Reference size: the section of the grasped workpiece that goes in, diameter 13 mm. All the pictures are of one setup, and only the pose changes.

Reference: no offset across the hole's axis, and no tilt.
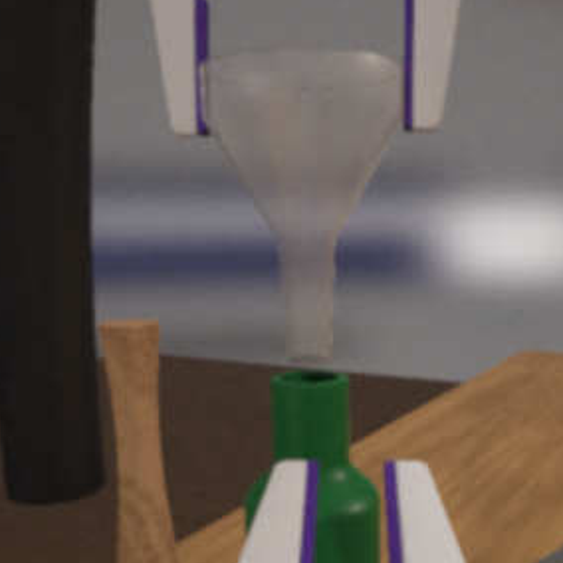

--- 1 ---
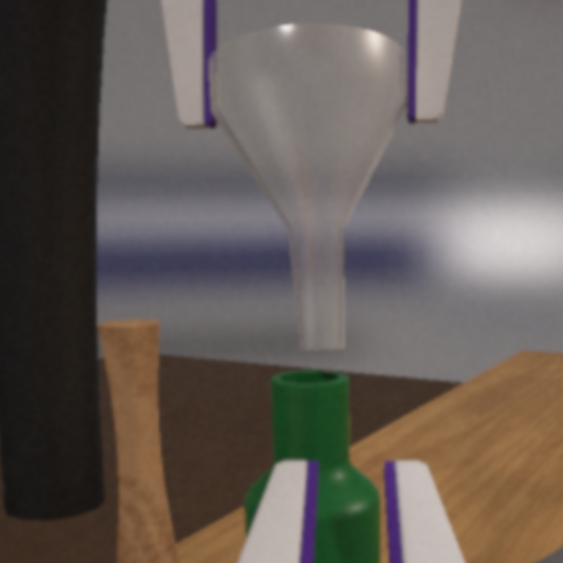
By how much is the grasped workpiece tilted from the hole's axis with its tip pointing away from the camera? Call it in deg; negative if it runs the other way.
-9
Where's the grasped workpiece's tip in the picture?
(322, 349)
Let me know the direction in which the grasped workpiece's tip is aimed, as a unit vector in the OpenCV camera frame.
[0.05, 1.00, 0.08]

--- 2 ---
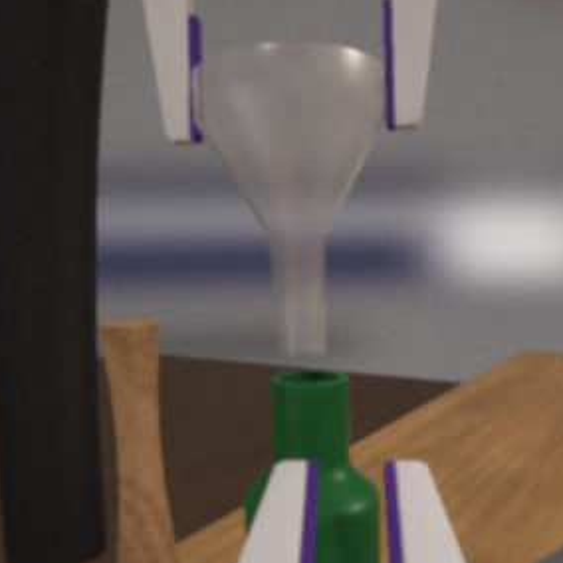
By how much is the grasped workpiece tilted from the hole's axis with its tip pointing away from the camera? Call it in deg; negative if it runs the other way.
-7
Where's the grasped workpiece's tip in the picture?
(302, 355)
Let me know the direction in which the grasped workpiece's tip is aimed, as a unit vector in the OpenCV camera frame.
[0.04, 0.99, 0.11]

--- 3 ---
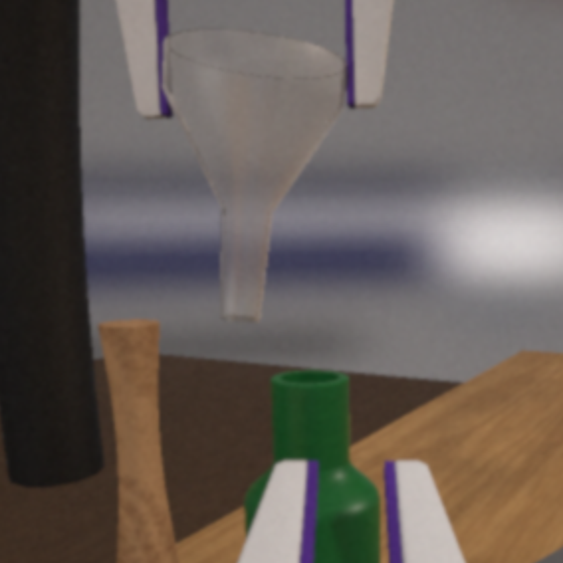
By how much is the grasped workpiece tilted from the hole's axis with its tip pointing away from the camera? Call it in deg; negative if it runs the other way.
-1
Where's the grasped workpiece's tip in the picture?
(239, 319)
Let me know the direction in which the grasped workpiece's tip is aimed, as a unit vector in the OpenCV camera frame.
[-0.10, 0.98, 0.19]

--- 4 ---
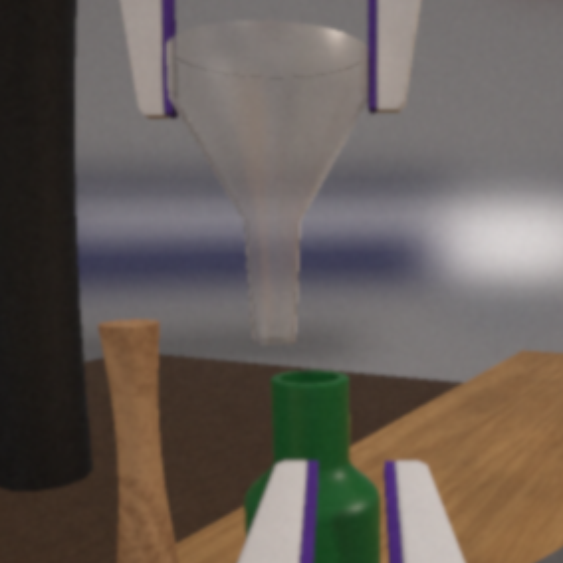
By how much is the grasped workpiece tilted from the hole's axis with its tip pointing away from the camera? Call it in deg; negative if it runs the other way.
-3
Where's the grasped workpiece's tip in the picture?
(274, 342)
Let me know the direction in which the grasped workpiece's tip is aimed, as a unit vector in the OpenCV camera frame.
[0.00, 0.98, 0.17]

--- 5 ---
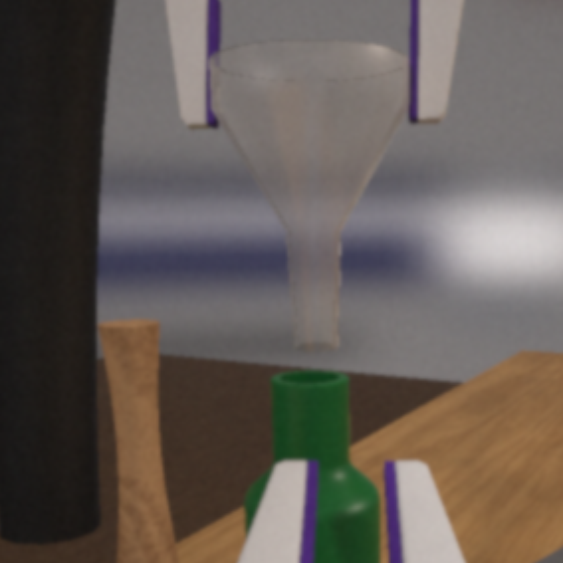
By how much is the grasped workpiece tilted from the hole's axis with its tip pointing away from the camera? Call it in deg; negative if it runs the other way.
0
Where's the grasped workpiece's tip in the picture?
(316, 348)
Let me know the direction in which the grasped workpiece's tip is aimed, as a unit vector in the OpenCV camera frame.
[0.01, 0.97, 0.23]

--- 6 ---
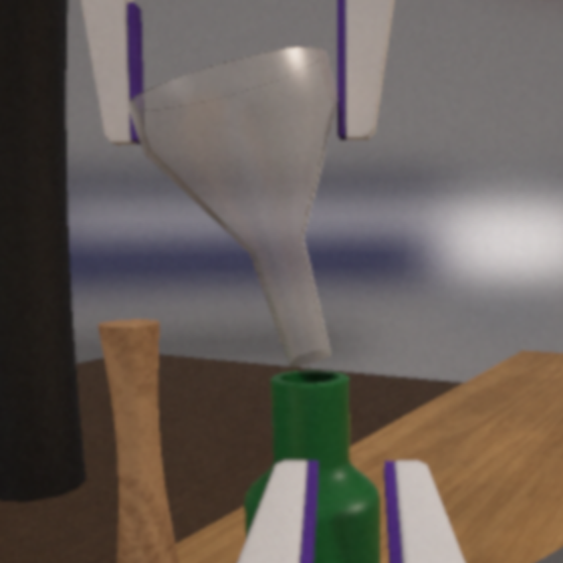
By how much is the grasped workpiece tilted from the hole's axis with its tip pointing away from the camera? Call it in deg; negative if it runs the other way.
2
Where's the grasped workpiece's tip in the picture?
(310, 359)
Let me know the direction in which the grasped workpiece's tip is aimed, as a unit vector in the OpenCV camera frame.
[0.26, 0.93, 0.27]

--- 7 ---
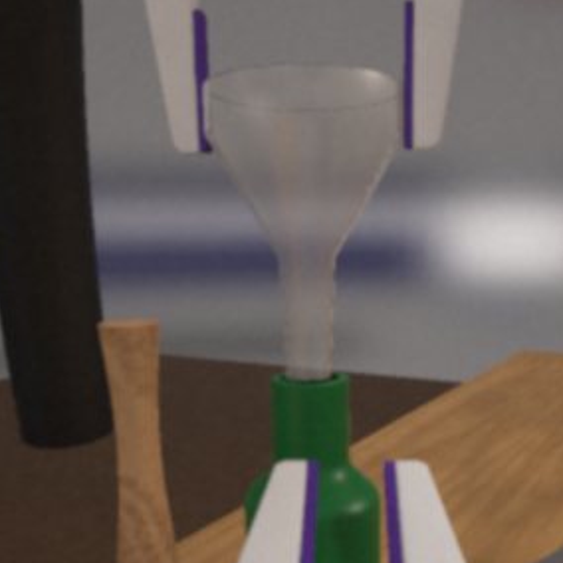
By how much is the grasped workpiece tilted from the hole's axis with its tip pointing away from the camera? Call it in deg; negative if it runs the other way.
-3
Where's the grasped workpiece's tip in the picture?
(308, 376)
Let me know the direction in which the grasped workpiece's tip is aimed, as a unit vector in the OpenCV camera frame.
[0.00, 0.99, 0.17]
